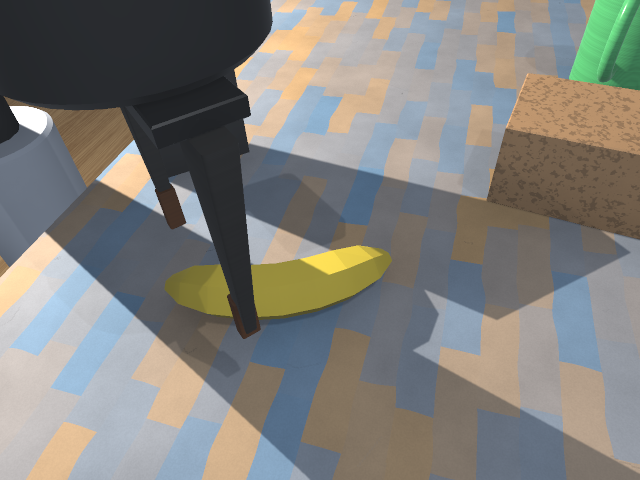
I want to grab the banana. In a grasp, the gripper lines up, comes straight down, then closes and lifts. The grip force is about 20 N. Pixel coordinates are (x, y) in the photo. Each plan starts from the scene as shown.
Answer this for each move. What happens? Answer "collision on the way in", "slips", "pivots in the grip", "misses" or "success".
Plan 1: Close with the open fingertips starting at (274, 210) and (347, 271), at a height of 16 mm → collision on the way in
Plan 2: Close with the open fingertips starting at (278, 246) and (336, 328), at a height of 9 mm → success
